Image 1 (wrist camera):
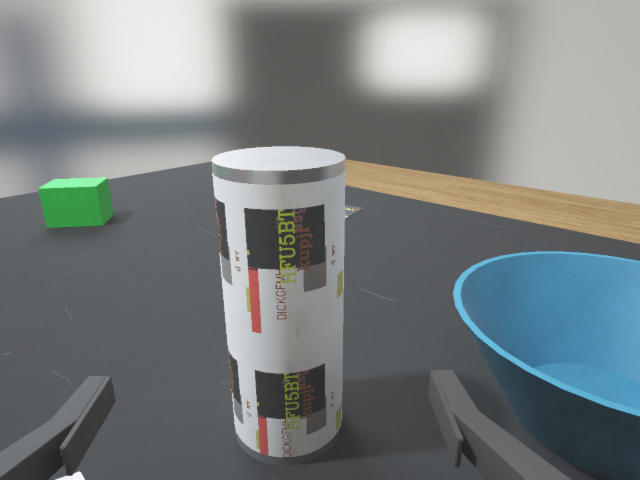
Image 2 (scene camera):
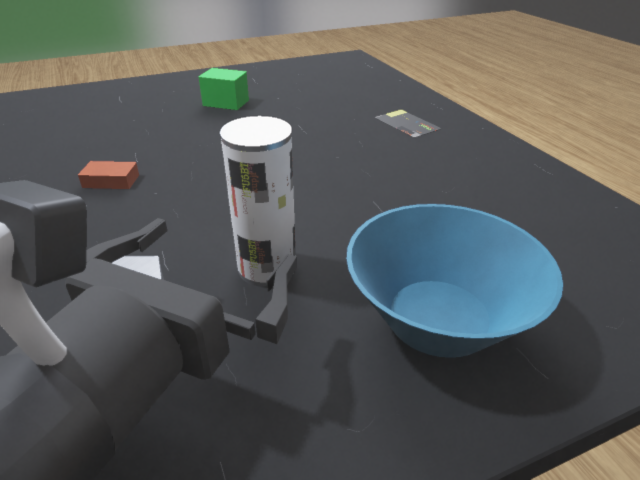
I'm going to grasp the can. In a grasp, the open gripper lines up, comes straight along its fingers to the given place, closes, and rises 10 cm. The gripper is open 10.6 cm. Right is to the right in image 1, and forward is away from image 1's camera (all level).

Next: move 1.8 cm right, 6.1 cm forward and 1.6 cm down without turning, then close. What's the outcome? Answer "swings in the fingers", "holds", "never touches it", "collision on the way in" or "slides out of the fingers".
holds
